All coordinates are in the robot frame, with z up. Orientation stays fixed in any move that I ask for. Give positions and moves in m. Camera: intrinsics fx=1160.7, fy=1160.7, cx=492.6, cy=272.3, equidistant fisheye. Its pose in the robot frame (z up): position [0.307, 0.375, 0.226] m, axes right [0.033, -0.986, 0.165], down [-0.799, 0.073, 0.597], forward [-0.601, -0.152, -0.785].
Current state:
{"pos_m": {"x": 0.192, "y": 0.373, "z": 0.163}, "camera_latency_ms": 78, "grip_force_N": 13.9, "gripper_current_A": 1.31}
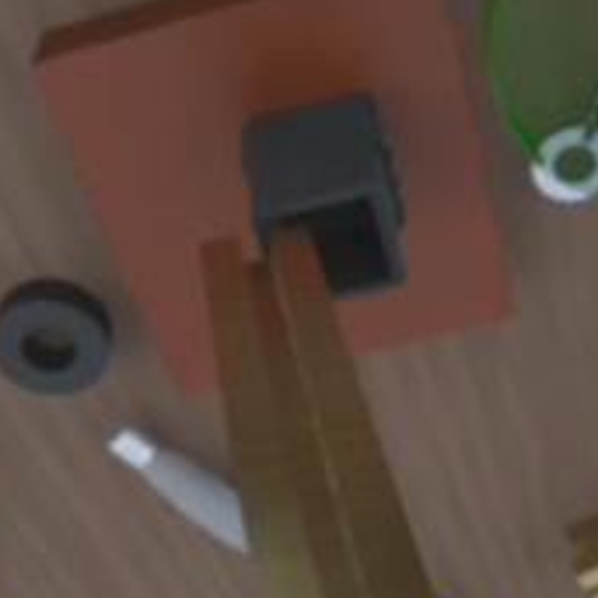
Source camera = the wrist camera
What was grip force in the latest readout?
13.9 N

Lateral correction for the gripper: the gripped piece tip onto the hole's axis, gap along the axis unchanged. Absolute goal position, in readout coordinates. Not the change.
{"x": 0.194, "y": 0.359, "z": 0.163}
